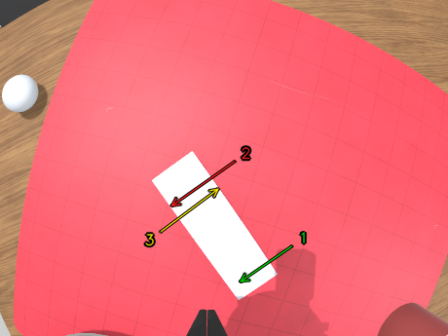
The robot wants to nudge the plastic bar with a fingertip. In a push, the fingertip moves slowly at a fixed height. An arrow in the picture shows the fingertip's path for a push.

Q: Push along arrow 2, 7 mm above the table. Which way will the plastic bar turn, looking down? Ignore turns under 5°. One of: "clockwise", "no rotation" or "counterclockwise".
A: counterclockwise
